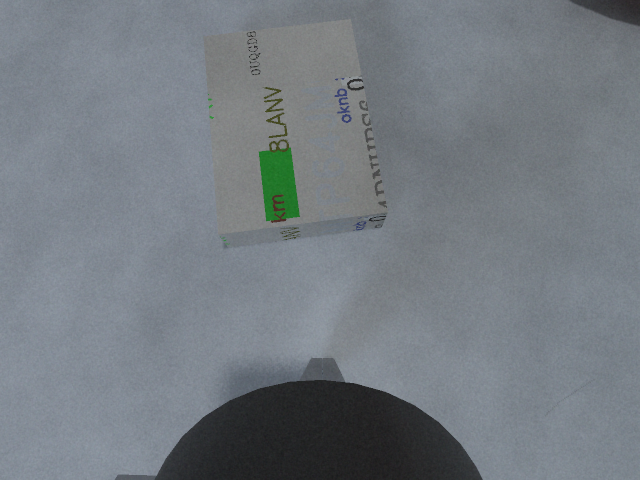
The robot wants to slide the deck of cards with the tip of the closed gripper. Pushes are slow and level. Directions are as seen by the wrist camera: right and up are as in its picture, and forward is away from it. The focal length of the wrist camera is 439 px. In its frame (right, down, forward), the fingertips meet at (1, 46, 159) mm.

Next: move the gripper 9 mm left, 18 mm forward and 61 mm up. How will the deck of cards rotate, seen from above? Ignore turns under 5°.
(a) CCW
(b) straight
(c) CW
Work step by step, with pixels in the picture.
The push goes from (322, 367) to (300, 202).
In the picture, it goes mostly up.
The center of mass is at (291, 130). Projected to the push's height, it's at (291, 135).
The push's line passes through the center of mass.
Pushing up, through the center of mass, slides it with almost no turn.
Answer: b
